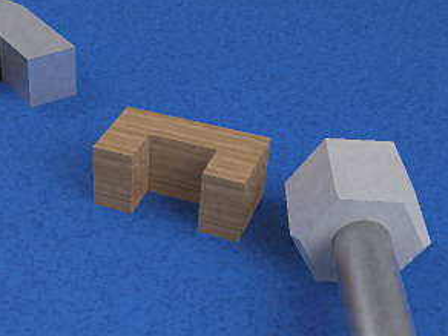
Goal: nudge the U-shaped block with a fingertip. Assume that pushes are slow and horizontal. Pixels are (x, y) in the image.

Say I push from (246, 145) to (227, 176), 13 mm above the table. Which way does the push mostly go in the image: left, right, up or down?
down

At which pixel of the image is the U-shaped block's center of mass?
(182, 168)

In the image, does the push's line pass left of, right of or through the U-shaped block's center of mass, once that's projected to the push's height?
Right of it

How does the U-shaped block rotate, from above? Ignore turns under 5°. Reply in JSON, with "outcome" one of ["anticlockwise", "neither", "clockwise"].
{"outcome": "clockwise"}
